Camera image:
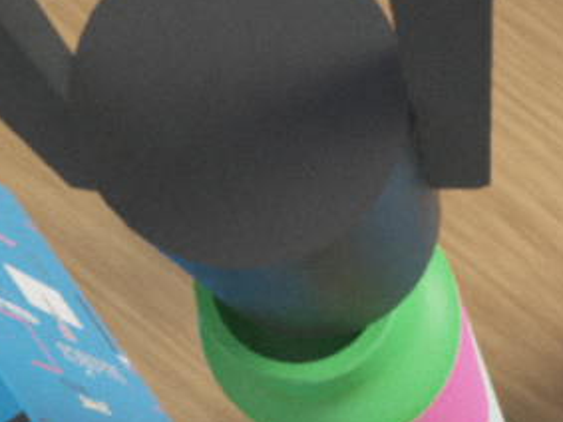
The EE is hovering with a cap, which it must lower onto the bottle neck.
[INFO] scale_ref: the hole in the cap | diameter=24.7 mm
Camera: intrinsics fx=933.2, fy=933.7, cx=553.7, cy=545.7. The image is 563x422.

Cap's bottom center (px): (314, 211)
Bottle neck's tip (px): (296, 278)
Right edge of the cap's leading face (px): (441, 212)
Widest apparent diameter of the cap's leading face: 256 px
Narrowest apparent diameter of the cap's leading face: 252 px
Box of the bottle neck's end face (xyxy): [195, 178, 397, 378]
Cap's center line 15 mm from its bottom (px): (276, 155)
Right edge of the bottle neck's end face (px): (397, 279)
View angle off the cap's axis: 23°
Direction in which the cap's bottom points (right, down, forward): [-0.02, 0.00, 1.00]
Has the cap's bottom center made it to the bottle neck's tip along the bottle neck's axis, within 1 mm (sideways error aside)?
Yes
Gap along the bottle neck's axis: 0.2 mm
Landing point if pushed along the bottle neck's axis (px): (314, 212)
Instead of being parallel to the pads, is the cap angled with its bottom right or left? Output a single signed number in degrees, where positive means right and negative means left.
0
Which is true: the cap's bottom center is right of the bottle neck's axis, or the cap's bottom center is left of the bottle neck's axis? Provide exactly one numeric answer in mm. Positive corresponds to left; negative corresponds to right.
-2.0
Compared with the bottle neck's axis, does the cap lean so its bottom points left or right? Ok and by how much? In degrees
0°
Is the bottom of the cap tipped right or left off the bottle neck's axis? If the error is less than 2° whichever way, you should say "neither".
neither
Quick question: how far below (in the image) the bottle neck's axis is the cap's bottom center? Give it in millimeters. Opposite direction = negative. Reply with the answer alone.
-7.4
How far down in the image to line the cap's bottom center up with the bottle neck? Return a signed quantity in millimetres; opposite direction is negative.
7.4
